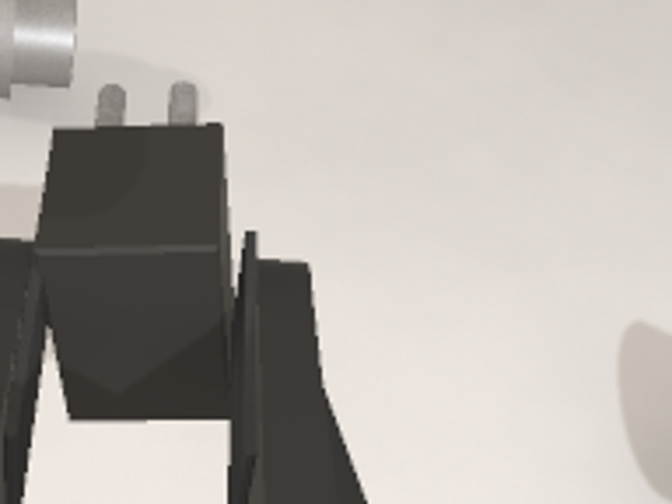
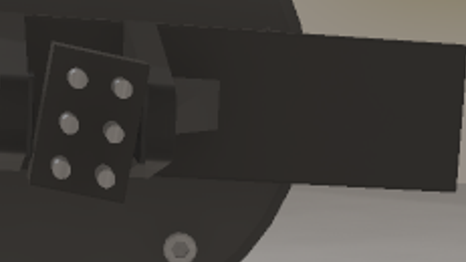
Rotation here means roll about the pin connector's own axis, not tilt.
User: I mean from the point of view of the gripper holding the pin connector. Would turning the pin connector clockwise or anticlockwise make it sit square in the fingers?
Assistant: clockwise
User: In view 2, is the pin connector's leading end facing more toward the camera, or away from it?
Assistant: toward
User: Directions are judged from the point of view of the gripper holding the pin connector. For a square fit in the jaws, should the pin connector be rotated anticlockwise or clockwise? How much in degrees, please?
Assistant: clockwise, 8.5°
